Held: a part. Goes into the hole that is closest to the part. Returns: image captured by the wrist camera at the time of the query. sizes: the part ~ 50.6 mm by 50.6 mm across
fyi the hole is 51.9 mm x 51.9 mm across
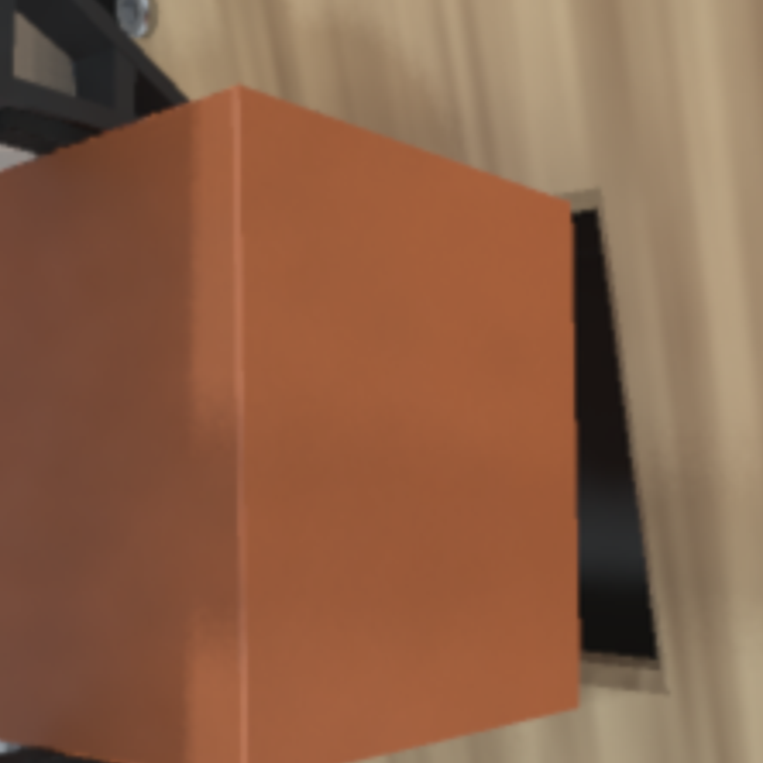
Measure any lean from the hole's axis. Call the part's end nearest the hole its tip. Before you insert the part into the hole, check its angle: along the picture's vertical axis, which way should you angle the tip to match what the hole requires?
Up
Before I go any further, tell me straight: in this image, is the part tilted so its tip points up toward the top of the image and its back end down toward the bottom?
No
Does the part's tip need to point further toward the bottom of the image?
No
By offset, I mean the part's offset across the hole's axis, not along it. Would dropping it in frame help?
Yes
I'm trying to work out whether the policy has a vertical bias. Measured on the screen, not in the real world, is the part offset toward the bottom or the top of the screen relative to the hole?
Top
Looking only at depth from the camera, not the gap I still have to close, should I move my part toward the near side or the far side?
Toward the far side.
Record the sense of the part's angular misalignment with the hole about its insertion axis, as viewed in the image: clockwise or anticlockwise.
anticlockwise
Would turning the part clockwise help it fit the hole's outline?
Yes.
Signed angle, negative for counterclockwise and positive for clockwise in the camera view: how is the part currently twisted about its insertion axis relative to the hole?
-2°
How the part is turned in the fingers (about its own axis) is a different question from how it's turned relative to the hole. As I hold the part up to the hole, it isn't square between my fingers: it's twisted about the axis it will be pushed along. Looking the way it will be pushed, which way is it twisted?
Counterclockwise
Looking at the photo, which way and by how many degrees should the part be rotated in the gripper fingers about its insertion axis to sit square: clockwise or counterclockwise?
clockwise, 2°
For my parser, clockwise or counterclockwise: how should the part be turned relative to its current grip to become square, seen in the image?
clockwise
